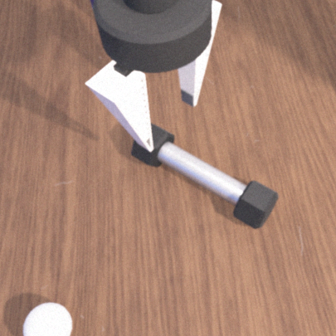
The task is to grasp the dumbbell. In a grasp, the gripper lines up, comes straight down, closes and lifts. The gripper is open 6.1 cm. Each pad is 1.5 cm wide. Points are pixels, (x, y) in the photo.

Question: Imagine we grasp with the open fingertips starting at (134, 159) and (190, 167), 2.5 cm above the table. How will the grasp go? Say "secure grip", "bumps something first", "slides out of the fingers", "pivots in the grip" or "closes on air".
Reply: bumps something first
